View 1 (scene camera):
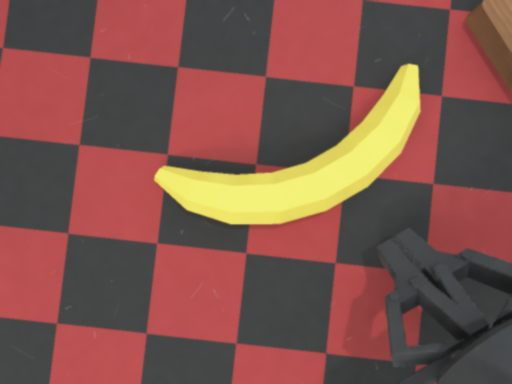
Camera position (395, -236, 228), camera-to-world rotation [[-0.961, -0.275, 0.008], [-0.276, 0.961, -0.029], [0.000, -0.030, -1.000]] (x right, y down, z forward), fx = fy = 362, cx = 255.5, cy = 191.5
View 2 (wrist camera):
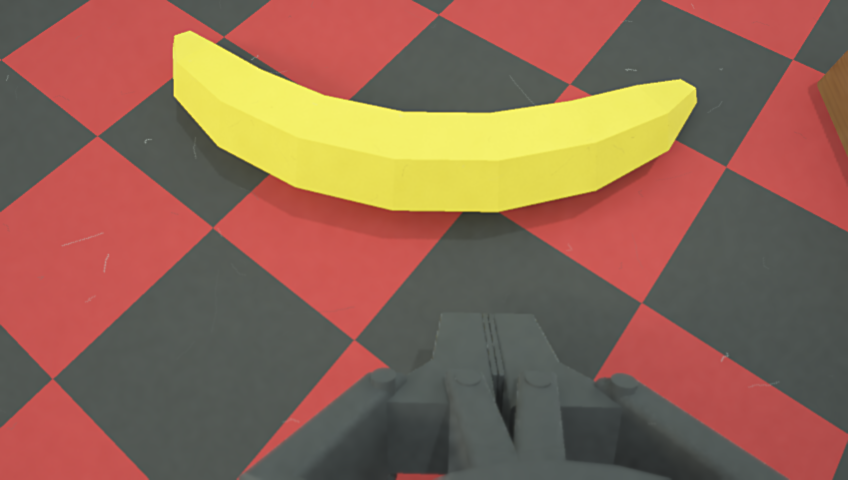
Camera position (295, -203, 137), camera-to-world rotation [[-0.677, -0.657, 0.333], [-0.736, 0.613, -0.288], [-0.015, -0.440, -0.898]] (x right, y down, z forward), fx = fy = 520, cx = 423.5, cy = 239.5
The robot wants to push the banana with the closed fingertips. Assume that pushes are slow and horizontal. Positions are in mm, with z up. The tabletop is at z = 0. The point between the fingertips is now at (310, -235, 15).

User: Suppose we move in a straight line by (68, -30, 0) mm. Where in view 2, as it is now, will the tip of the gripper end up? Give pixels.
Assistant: (394, 111)

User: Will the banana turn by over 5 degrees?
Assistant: No.

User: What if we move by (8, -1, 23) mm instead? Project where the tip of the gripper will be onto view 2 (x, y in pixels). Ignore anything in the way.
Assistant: (470, 281)

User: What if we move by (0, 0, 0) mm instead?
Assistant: (484, 343)
